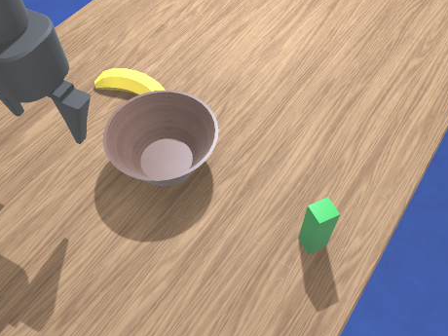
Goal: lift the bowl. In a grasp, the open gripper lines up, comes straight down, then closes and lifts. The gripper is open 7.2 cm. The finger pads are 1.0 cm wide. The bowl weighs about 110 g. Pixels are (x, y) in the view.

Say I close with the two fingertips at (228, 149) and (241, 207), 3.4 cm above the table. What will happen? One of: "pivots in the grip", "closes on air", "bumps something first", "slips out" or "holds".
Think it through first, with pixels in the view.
Way in: clear.
Between the pads: nothing. They close 0.7 cm to the side of it.
Answer: closes on air
